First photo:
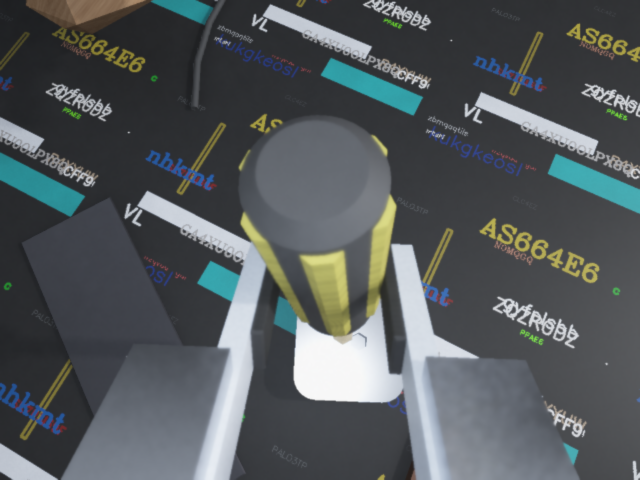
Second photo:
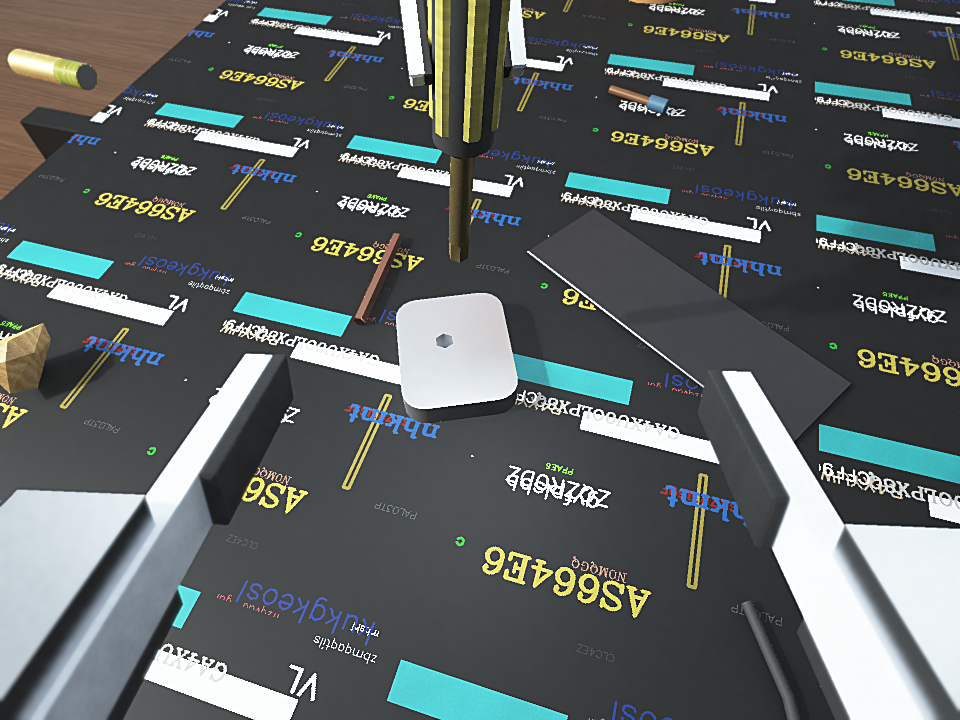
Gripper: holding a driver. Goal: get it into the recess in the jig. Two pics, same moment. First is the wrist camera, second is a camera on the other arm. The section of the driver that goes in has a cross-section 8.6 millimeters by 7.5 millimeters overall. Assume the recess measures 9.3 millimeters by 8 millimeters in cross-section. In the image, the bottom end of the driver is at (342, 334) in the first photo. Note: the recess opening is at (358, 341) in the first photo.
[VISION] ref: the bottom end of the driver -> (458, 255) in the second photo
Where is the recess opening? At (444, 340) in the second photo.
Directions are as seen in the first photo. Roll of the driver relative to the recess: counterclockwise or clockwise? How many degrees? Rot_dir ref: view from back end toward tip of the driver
0 deg

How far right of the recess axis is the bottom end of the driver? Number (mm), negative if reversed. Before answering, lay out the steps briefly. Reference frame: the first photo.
Tip at (342, 334), recess at (358, 341)
Gap along the axis ≈ 54.7 mm
Pushed straight in, it lands at (339, 344)
Its miss has a component of 19.5 px left
Scale that way ≈ 1.98 px/mm
Offset = 19.5 / 1.98 = 9.8 mm
Answer: -9.8

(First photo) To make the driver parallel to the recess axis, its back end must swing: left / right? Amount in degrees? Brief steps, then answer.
Tip at (342, 334)
50 mm back along its center line: (337, 306)
If it were straight, that would be at (348, 319)
The difference has a component of 10.7 px left
At about 3.41 px/mm, that's 10.7 / 3.41 = 3.1 mm
Its back end leans asin(3.1 / 50) = 4° that way, so its tip points right
Answer: Right, 4 deg

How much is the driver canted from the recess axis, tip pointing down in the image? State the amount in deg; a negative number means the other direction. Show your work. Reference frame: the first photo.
Tip at (342, 334)
50 mm back along its center line: (337, 306)
If it were straight, that would be at (348, 319)
The difference has a component of 12.8 px up in the image
At about 3.42 px/mm, that's 12.8 / 3.42 = 3.7 mm
Its back end leans asin(3.7 / 50) = 4° that way, so its tip points down in the image
Answer: 4
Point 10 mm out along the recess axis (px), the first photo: (360, 339)
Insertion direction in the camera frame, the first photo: [0.01, 0.28, 0.96]
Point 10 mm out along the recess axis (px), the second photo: (443, 328)
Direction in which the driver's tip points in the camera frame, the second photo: [-0.06, 0.53, 0.84]
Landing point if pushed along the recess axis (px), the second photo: (463, 335)

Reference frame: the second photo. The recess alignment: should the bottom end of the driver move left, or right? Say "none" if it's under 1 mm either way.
Left

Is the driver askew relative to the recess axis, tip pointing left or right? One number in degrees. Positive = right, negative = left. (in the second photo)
-4

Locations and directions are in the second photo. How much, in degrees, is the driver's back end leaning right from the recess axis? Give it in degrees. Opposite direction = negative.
4
